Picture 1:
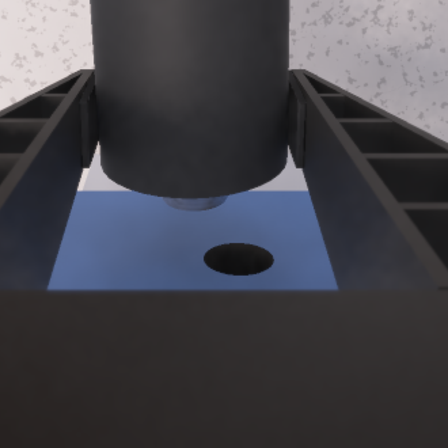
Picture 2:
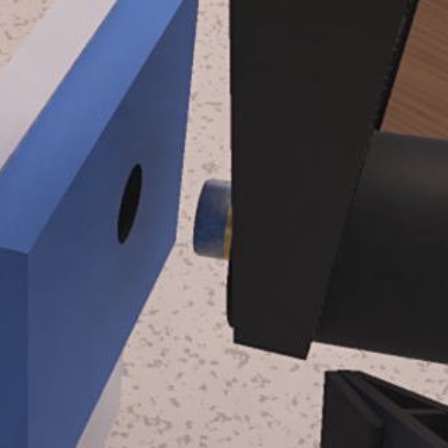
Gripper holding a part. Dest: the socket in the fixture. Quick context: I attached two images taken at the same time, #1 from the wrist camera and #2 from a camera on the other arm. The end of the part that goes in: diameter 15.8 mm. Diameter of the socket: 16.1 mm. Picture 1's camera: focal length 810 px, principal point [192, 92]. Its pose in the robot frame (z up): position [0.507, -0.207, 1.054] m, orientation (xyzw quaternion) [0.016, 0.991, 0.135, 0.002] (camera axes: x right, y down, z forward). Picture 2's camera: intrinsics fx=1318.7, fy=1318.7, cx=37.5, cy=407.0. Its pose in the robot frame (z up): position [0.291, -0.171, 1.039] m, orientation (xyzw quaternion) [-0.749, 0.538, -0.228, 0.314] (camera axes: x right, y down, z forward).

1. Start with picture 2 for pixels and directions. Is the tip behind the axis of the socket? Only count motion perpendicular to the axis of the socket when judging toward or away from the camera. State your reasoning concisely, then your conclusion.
Picture 2: tip at [201, 216], socket at [129, 204]
Picture 1: tip at [195, 196], socket at [238, 258]
Let g be the gap along the axis, d the offset away from picture 2's camera, and s the offset downward in picture 2
s ≈ -0.5 mm
In picture 2 it looks 14.8 mm out along the axis: 0.98 g + 0.22 d = 14.8
In picture 1 it looks -10.4 mm across the axis (right is positive): -0.84 d + 0.54 s = -10.4
Solving: g = 12.4 mm, d = 12.1 mm
So: Yes
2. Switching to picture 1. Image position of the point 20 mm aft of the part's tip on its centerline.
[192, 115]
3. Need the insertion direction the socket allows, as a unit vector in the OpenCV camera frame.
[0.00, 0.96, 0.27]
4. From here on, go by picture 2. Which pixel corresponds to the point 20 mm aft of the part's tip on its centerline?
[299, 231]
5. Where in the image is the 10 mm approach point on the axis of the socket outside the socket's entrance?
[178, 214]
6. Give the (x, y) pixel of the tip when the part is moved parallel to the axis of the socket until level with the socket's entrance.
[142, 204]
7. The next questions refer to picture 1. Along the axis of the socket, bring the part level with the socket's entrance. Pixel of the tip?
[194, 245]
